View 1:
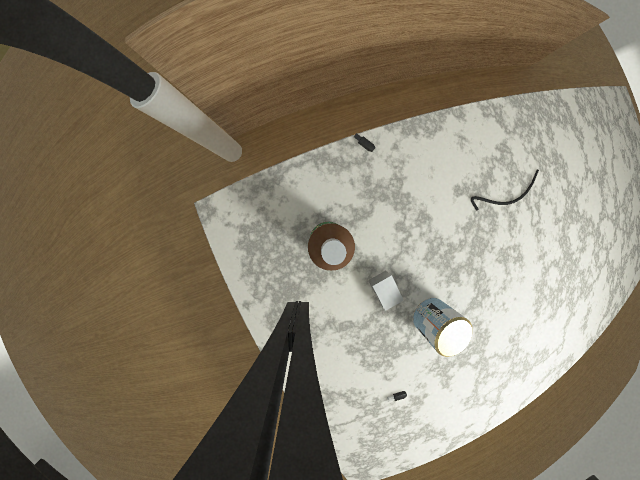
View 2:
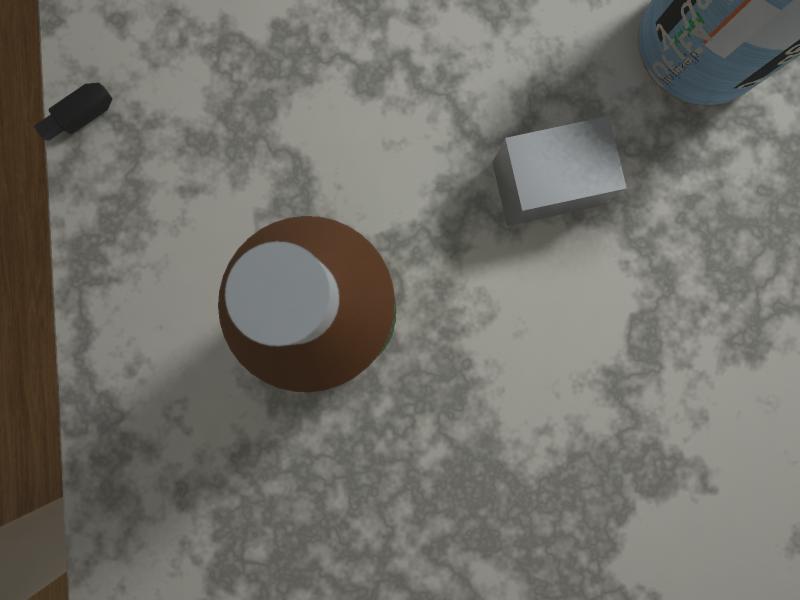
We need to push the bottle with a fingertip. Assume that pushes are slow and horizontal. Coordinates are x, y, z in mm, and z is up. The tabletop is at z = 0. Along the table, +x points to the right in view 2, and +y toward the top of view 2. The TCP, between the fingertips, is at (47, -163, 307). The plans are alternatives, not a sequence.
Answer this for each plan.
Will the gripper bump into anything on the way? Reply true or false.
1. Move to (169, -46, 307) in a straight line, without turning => false
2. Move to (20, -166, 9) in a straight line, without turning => true
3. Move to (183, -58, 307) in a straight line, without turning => false
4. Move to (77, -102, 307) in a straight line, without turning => false
